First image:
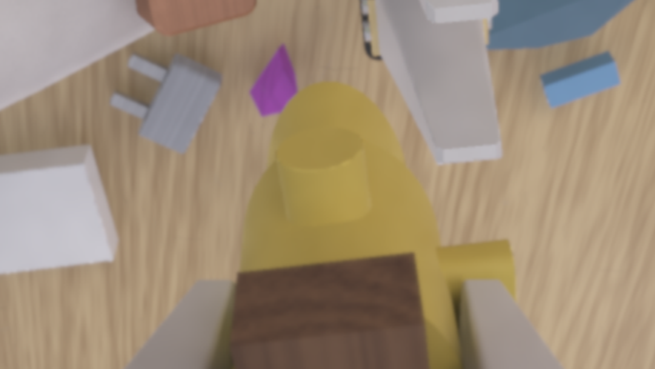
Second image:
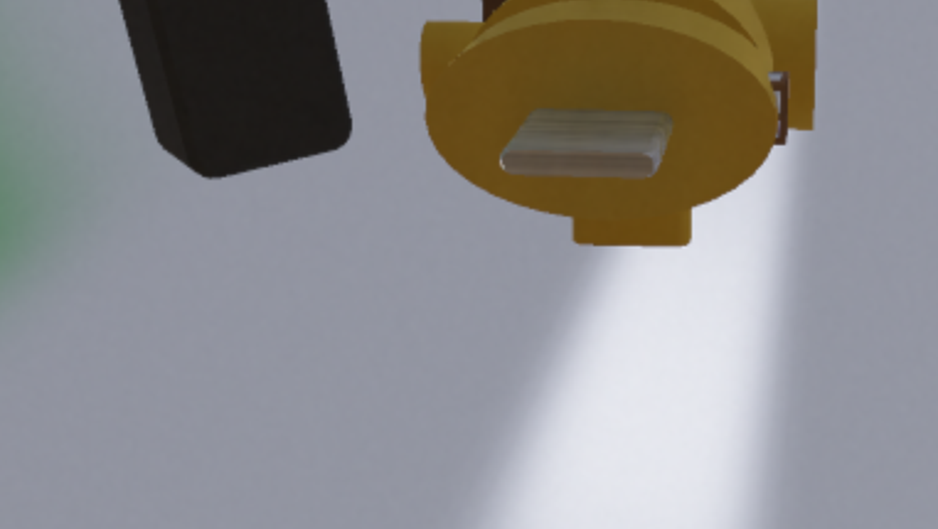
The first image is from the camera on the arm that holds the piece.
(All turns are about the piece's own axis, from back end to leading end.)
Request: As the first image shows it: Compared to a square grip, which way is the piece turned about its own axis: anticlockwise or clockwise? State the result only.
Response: anticlockwise
